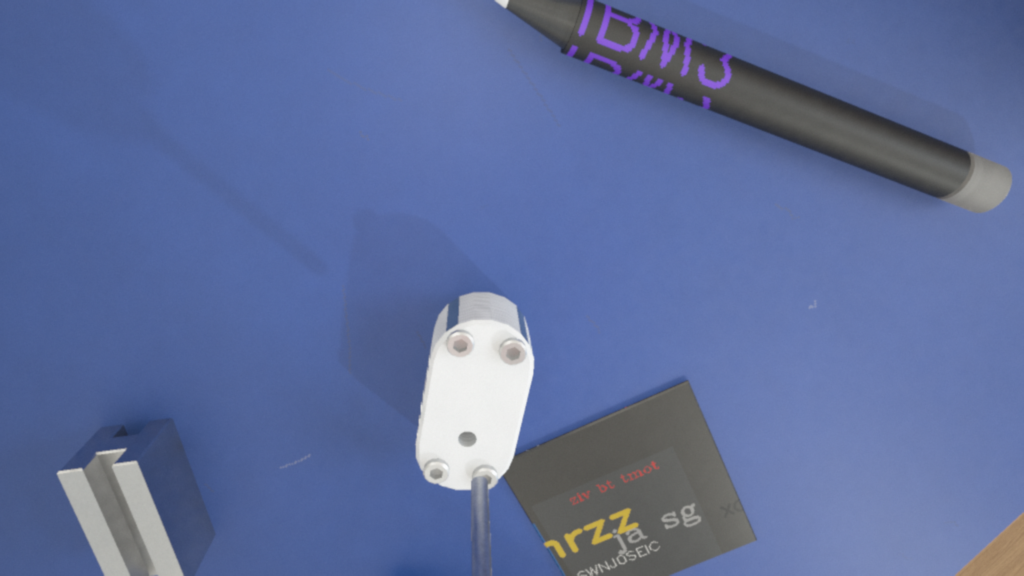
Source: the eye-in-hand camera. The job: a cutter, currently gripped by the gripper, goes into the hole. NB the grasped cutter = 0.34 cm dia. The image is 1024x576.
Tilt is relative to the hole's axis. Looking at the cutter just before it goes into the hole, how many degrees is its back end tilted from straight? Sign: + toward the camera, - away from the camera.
-4°

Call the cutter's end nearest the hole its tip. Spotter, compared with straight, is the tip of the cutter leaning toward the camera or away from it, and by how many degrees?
Toward the camera, 4°

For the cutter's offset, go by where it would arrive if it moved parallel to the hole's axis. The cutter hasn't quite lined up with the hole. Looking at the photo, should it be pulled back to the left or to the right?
It should be pulled back to the left.

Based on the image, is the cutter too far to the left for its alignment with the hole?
No

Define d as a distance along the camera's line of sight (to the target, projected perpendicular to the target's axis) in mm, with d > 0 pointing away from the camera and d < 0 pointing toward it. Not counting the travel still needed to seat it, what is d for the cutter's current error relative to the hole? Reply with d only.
0.7

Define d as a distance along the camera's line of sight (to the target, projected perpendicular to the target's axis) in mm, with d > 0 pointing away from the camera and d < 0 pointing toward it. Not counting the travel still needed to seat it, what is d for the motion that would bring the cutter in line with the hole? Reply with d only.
-0.7

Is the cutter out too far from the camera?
Yes
